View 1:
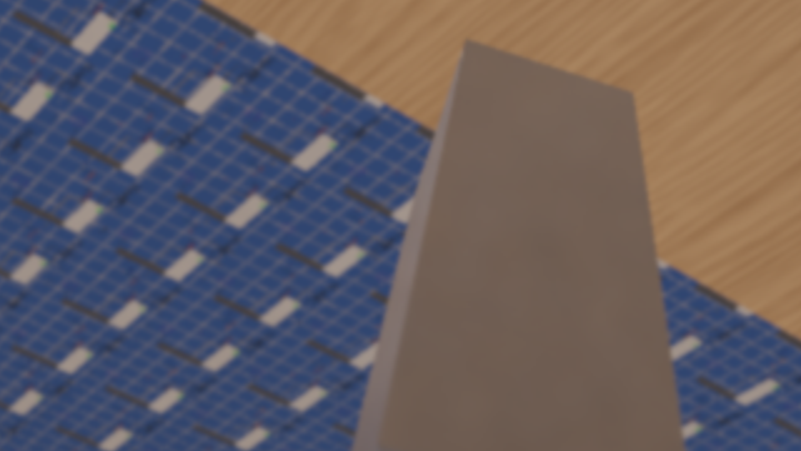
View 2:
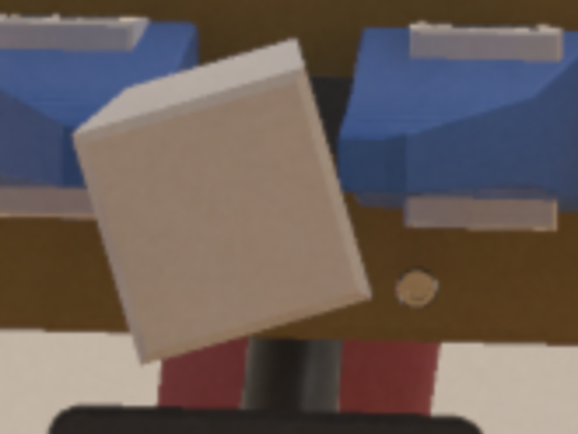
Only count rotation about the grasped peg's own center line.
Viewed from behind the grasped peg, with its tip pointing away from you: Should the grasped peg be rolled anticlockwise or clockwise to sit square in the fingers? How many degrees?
Anticlockwise, 18 deg
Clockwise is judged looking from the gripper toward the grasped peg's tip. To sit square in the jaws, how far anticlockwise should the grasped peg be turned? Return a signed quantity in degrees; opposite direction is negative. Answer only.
18
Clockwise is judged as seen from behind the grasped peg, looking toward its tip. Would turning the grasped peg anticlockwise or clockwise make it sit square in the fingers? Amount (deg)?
Anticlockwise, 18 deg
